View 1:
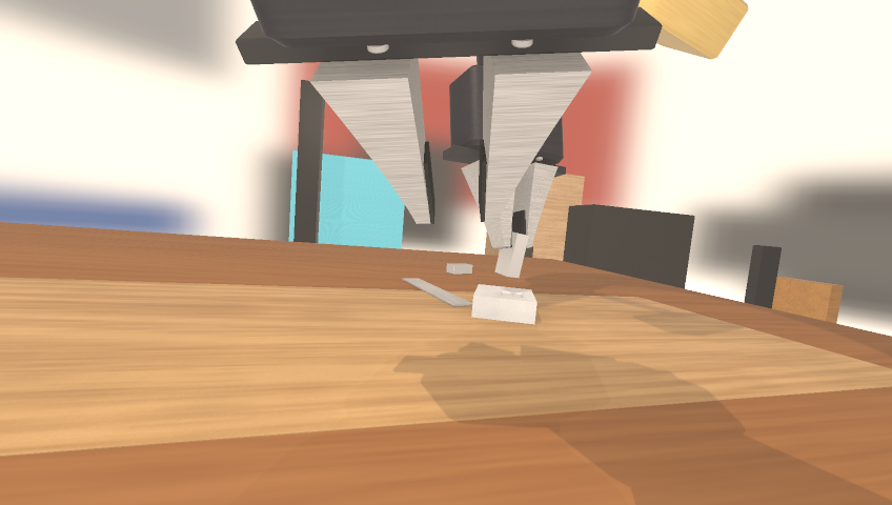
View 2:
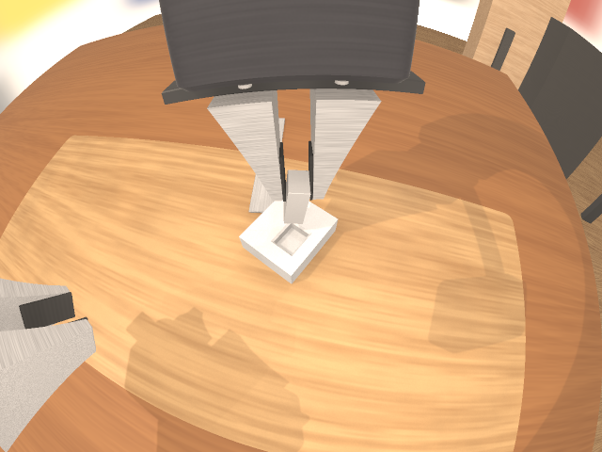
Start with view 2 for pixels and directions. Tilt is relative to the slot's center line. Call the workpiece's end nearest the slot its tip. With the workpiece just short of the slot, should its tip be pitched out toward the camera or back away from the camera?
Out toward the camera
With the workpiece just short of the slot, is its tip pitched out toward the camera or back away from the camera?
Back away from the camera
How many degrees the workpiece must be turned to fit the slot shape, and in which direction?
40° clockwise
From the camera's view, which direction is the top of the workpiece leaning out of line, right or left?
Right
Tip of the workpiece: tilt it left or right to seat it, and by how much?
Right by 6°
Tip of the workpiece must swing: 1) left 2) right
2
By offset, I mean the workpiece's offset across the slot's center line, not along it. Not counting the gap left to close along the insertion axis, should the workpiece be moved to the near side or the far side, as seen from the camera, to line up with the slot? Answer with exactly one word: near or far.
near
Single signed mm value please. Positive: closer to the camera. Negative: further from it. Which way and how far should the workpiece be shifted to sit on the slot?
9.6
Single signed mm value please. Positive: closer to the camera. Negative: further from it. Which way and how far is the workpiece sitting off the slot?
-9.6
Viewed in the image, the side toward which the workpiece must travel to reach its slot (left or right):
Left
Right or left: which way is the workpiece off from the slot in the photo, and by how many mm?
Right, 1.3 mm
